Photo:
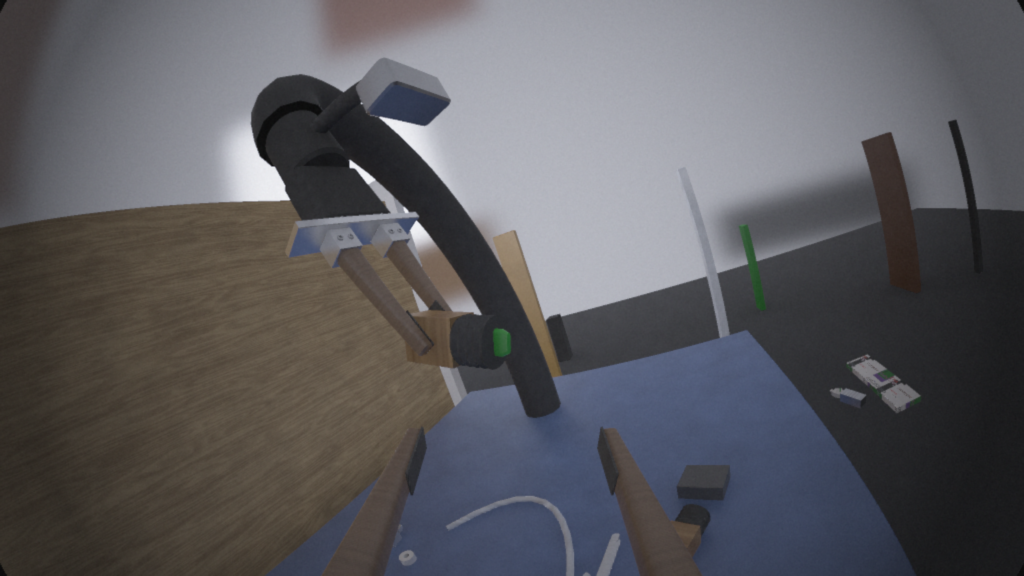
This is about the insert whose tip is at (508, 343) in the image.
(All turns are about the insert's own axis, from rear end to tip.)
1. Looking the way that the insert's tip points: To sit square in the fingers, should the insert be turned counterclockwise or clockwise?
clockwise
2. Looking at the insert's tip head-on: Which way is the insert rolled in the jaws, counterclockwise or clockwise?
clockwise
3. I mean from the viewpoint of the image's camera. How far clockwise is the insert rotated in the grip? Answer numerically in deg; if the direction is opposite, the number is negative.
7
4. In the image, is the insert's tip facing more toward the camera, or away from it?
toward
